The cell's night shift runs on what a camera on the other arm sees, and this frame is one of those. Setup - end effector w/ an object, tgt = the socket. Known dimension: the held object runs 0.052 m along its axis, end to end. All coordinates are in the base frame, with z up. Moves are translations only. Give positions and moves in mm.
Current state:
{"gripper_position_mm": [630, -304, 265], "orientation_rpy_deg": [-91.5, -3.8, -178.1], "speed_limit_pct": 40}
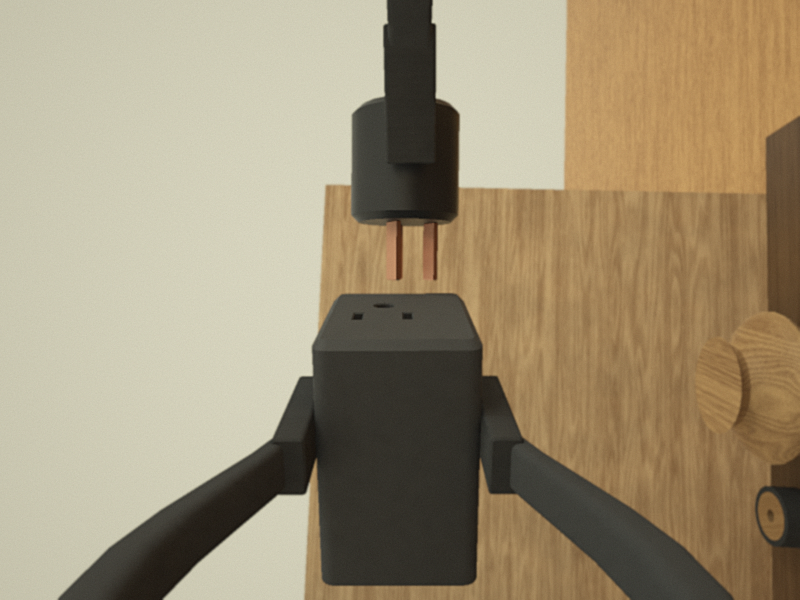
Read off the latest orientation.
[-91.5, -3.8, -178.1]
